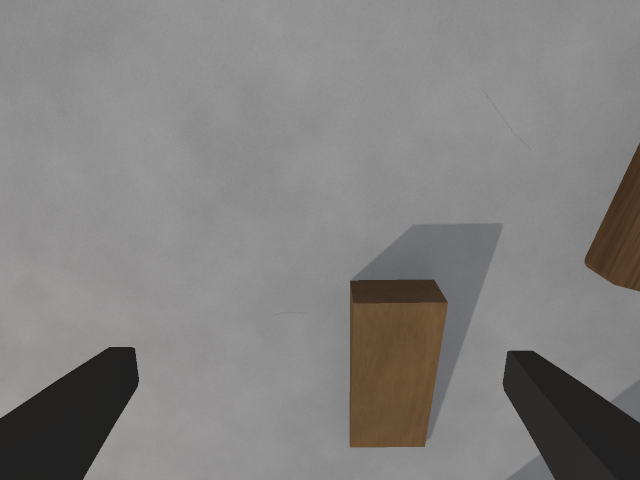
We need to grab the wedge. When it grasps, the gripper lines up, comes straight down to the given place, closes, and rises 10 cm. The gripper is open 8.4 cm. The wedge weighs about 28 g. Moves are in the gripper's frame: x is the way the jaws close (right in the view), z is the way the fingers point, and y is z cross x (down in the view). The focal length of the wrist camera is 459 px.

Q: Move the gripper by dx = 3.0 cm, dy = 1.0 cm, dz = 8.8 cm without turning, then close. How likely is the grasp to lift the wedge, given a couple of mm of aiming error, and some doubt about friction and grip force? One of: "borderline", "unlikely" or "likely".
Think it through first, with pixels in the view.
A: Open fingertips: (293, 267) and (495, 269)
Their height above the table: 1.4 cm
Way in: clear.
Between the pads: nothing. They close 0.5 cm to the side of it.
Answer: unlikely
